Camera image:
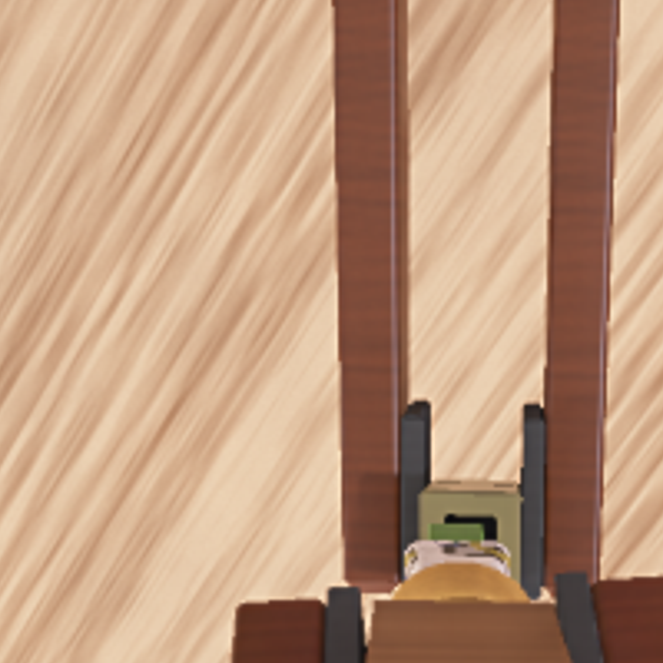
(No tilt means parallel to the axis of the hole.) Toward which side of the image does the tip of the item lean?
Left
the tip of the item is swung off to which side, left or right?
left
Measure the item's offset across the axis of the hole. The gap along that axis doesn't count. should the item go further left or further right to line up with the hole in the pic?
further right
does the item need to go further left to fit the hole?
no
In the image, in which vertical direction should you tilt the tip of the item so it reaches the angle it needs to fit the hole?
Down
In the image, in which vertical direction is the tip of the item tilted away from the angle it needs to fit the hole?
Up
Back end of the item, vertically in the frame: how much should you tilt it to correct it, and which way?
7°, up
